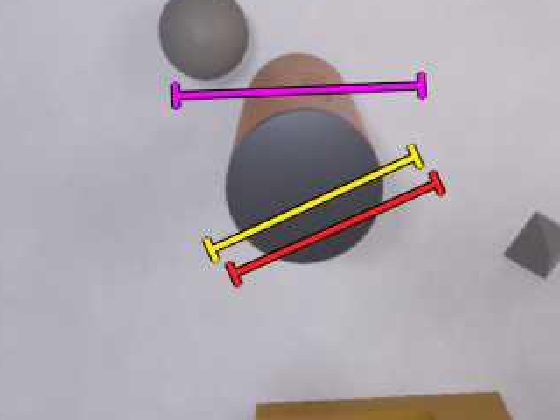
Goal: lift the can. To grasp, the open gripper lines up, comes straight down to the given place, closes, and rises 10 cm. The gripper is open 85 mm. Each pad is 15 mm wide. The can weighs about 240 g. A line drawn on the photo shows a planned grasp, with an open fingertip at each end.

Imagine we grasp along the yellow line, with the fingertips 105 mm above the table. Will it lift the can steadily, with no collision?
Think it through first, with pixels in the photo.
Open fingertips: (211, 249) and (415, 156)
Way in: clear.
The fingers overlap it by 29 mm from their tips.
Width at the pads: 50 mm
Once gripped, the pads press on it about 15° from head-on.
Weight: about 240 g
Center of mass: (300, 142), 15 mm horizontally from the middle of where it's gripped
The pads can hold that.
Answer: Yes
